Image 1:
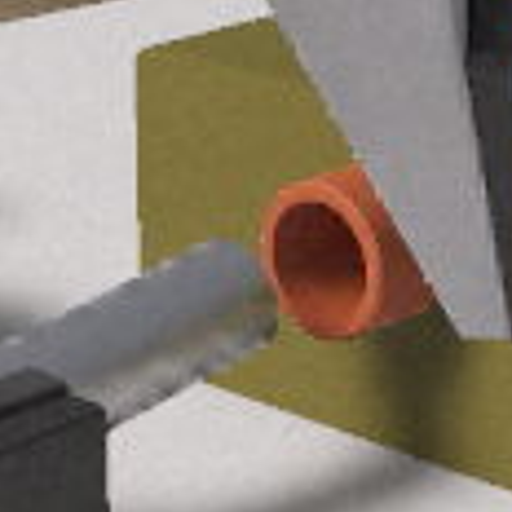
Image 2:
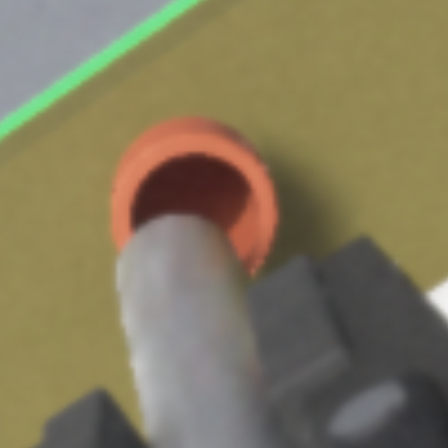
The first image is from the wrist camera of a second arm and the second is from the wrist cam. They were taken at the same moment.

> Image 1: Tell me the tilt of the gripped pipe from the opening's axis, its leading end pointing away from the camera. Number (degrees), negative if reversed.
-1

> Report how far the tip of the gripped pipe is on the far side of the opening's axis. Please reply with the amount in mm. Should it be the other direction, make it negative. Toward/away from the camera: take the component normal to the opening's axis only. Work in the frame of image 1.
+4.6

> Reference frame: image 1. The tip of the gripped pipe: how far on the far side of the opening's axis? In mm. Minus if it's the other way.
+4.6

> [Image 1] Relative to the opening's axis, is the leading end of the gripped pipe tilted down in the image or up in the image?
up

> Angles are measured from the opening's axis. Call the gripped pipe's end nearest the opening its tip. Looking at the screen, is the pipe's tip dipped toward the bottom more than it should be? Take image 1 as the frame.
No
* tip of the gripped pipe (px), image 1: (234, 295)
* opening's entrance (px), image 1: (318, 263)
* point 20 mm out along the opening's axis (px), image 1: (195, 306)
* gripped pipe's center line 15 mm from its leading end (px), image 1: (143, 342)
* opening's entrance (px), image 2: (194, 217)
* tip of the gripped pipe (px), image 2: (178, 275)
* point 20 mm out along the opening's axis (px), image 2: (200, 260)
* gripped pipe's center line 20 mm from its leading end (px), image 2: (199, 341)
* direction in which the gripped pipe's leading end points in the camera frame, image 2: [-0.08, -0.37, 0.92]
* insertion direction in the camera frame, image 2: [0.00, -0.31, 0.95]
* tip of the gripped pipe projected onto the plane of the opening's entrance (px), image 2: (176, 253)
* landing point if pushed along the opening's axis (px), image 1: (292, 274)
